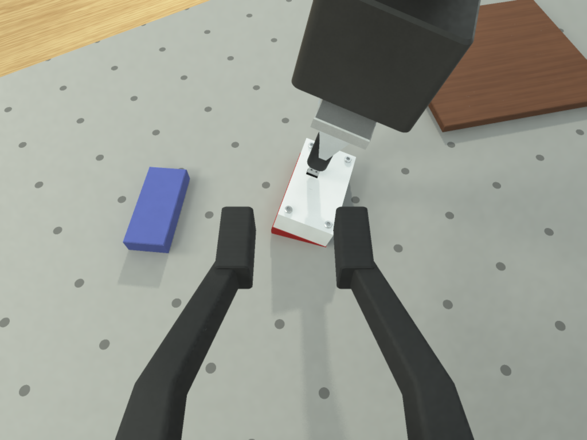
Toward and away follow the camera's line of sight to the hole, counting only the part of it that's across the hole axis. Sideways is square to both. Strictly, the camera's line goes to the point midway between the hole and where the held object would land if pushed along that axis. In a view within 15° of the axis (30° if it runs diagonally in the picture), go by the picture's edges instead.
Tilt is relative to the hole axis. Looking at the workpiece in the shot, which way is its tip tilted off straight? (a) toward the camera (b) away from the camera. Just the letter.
b

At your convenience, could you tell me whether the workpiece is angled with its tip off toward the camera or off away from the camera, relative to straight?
Away

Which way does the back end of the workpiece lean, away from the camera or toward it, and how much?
Toward the camera, 8 degrees.
